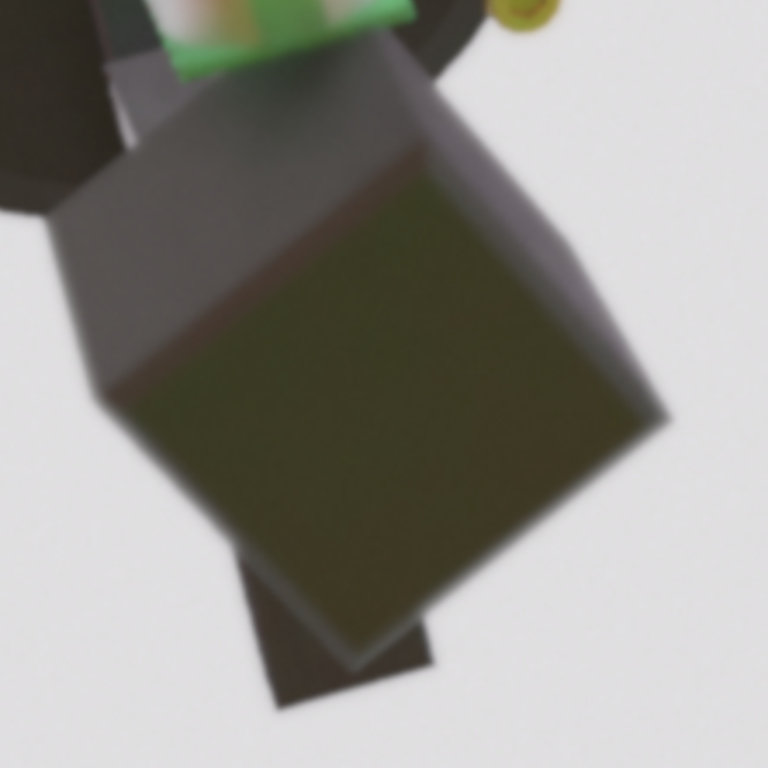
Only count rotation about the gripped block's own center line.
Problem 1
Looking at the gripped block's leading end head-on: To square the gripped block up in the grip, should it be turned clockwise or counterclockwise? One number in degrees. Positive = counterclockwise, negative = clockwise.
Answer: -26
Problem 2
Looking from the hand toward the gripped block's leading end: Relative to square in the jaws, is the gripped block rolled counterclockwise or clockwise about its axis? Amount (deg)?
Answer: clockwise, 26°
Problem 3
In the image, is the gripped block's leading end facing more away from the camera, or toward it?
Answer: toward
